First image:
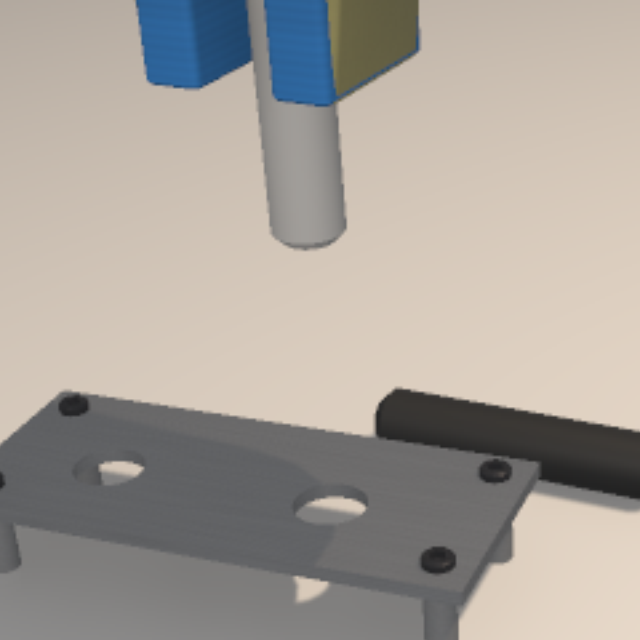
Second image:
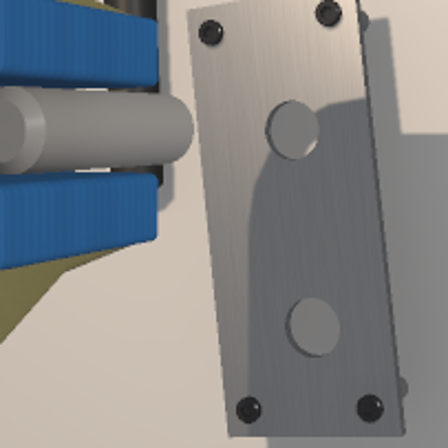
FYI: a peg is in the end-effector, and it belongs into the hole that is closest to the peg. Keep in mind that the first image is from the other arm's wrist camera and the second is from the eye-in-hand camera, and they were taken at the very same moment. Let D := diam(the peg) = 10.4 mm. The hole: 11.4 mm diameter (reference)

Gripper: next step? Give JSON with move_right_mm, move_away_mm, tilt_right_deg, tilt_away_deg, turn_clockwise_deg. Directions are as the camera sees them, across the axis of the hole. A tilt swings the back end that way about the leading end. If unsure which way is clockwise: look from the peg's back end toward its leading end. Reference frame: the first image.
{"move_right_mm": -0.3, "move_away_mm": -0.1, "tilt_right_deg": 0, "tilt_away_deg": 0, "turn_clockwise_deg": 0}
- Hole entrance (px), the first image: (330, 503)
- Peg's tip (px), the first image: (309, 239)
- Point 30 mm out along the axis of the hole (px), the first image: (314, 323)
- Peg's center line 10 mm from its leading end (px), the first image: (303, 169)
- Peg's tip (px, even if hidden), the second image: (169, 128)
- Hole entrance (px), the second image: (291, 130)
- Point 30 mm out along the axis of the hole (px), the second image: (213, 130)
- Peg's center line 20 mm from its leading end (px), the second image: (85, 129)
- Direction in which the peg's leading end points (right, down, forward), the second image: [0.34, -0.01, 0.94]
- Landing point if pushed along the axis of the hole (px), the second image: (290, 129)
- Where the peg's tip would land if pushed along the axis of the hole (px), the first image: (332, 503)

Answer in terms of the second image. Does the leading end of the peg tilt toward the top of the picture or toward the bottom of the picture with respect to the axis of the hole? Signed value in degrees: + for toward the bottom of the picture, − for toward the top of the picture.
-0.4
